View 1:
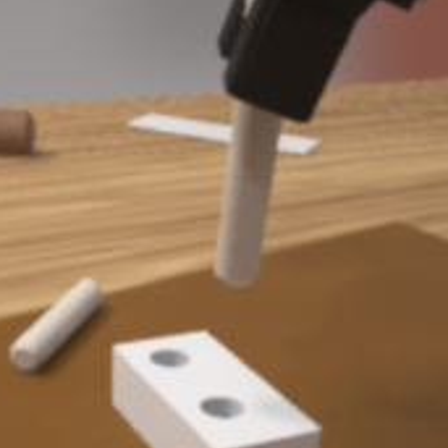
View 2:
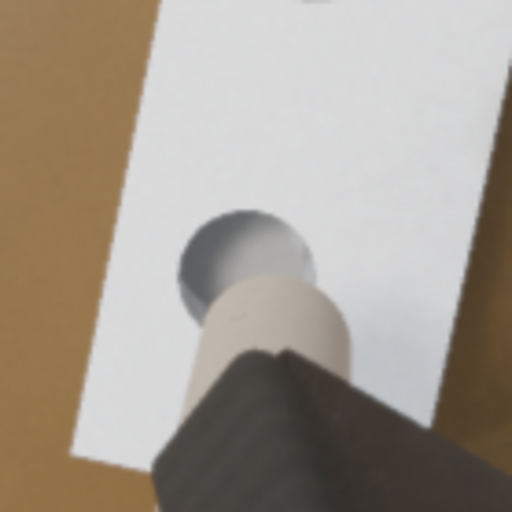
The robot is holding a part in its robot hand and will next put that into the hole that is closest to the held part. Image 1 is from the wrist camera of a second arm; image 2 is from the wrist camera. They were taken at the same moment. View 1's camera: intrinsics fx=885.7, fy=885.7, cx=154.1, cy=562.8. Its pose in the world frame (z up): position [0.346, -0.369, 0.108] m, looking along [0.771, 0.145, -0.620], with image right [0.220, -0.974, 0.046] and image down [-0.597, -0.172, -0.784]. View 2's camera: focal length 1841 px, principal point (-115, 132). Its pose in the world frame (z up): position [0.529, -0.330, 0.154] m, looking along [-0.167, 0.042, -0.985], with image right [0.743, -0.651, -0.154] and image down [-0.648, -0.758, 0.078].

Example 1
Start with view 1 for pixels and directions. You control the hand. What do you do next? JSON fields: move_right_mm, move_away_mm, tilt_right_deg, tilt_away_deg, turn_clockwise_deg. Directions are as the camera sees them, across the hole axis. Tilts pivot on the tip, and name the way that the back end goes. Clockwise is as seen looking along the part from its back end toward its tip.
{"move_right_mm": 0.1, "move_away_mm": -1.1, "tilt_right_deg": -2, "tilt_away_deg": 10, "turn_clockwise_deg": 0}
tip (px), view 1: (235, 277)
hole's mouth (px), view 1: (222, 407)
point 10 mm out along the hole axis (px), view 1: (226, 365)
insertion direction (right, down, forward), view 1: [-0.05, 0.78, 0.62]
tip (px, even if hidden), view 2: (276, 338)
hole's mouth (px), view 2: (246, 277)
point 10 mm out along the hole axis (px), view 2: (252, 300)
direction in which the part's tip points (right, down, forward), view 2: [0.24, -0.23, 0.94]
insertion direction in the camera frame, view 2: [0.15, -0.08, 0.99]
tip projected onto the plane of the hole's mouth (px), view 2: (255, 266)
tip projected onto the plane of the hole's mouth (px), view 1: (222, 404)

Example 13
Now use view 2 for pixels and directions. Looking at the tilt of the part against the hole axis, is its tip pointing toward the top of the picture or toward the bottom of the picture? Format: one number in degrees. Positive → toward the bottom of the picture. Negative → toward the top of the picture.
-9

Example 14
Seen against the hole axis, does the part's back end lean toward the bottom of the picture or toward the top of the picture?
down
